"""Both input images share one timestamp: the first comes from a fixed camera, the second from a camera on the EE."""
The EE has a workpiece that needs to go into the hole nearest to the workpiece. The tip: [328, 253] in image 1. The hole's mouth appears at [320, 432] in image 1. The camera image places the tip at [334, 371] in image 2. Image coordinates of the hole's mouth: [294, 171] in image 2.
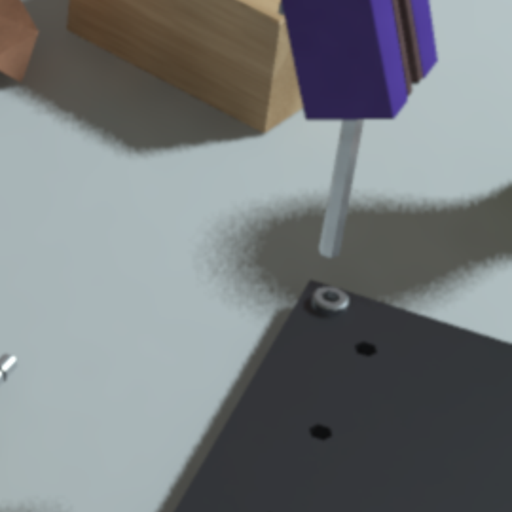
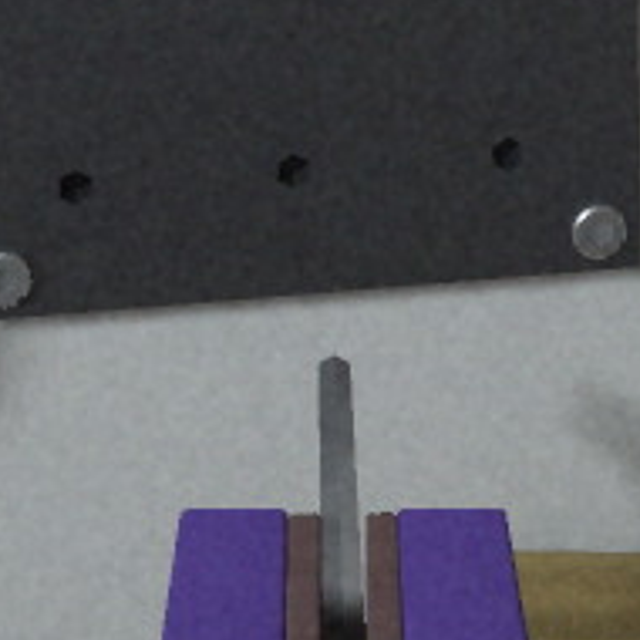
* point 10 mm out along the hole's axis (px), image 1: [328, 387]
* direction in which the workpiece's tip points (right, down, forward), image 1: [-0.07, 0.88, 0.47]
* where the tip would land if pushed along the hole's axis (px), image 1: [301, 427]
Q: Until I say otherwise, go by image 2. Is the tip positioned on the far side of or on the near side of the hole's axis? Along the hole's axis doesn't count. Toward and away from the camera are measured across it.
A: far side
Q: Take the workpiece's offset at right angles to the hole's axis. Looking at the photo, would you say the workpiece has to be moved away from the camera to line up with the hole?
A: No
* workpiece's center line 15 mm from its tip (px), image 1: [343, 175]
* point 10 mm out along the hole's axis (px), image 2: [301, 208]
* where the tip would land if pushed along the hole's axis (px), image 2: [299, 198]
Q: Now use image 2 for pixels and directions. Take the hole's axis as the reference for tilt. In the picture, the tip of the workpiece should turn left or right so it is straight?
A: left
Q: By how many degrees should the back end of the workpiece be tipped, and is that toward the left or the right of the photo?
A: 5°, toward the right.
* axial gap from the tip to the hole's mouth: 37.7 mm
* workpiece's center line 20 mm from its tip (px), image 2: [339, 503]
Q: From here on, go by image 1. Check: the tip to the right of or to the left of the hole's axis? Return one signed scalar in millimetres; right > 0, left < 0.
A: -3.4
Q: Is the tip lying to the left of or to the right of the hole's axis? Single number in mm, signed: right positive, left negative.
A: -3.4
